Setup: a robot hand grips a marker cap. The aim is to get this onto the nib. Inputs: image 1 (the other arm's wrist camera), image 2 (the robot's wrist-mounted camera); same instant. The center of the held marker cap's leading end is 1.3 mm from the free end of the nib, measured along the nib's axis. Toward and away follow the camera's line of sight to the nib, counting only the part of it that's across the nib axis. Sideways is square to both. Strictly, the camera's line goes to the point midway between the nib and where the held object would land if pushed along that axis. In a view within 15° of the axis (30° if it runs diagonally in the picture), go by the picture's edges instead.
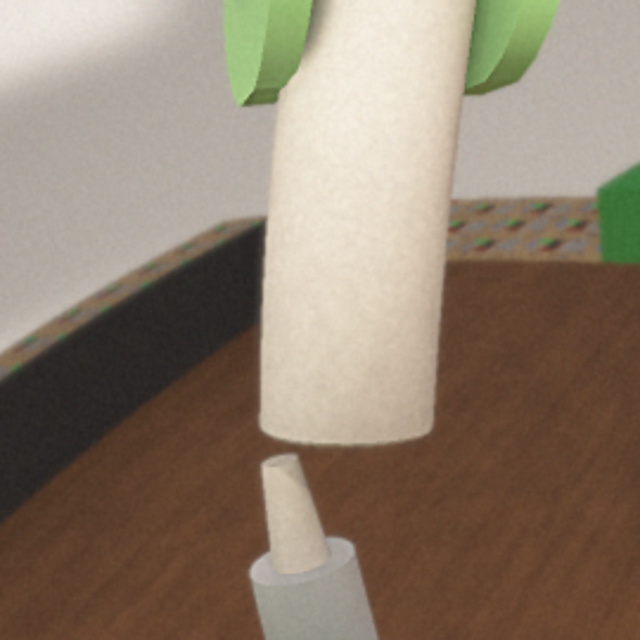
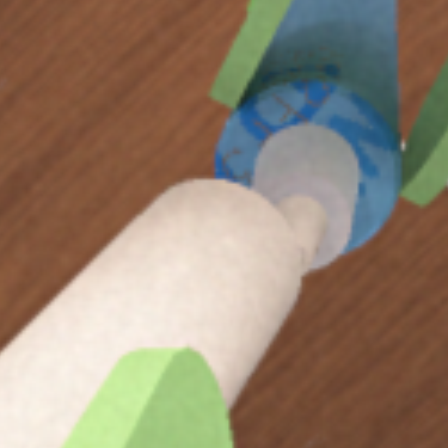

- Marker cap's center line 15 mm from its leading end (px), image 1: (358, 216)
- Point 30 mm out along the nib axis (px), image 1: (218, 39)
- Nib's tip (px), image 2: (292, 261)
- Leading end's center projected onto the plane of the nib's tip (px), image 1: (349, 445)
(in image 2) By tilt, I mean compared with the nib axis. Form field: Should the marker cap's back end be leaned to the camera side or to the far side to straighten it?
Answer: The back end should be leaned 3° to the camera side.
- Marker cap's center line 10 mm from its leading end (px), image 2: (171, 319)
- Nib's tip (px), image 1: (279, 460)
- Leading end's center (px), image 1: (346, 427)
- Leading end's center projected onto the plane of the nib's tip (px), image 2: (221, 253)
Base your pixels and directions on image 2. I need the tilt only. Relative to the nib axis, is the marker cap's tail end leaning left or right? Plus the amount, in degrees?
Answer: 11° left
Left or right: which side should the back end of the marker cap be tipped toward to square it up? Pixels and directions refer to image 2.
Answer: Right
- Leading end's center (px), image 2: (219, 260)
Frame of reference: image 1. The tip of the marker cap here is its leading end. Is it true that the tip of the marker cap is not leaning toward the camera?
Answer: No
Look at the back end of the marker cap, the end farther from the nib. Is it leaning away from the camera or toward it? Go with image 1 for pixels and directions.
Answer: Away
